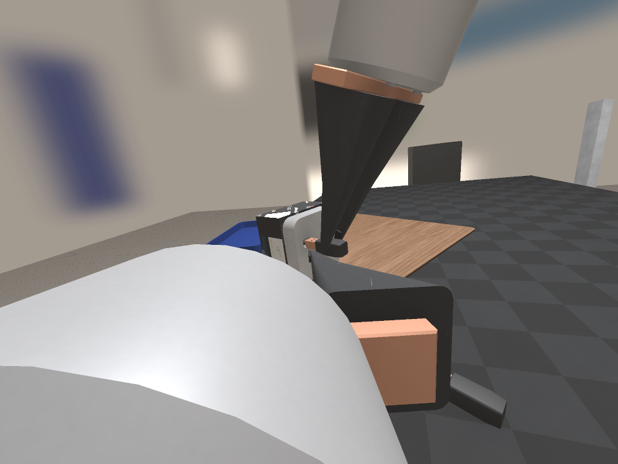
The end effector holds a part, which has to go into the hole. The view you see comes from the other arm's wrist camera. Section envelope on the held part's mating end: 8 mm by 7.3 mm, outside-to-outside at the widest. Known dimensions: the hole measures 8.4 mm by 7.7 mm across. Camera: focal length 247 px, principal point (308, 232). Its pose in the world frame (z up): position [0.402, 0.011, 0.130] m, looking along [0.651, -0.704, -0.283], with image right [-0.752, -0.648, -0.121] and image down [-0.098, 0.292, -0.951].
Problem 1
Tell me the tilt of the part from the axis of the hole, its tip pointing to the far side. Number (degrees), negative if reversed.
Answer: 0

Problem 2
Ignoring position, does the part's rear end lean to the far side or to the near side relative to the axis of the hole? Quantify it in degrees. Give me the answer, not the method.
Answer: 0°

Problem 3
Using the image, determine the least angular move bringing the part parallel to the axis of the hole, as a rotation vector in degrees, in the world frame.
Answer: [0, 0, 0]

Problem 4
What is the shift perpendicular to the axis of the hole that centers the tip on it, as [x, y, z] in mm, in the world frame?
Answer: [0.0, 0.0, 0.2]

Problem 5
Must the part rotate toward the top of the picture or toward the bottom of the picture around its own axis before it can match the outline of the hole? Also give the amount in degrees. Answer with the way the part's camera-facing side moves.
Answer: Can't tell exactly from this view: somewhere between 30° up and 7° down. I'd look again from closer, or from another side.

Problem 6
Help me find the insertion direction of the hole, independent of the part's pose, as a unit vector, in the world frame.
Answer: [1.00, 0.00, 0.00]
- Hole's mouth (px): (306, 242)
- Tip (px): (308, 243)
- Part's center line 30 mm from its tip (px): (338, 248)
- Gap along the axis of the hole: 1.6 mm
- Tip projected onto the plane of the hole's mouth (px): (306, 242)
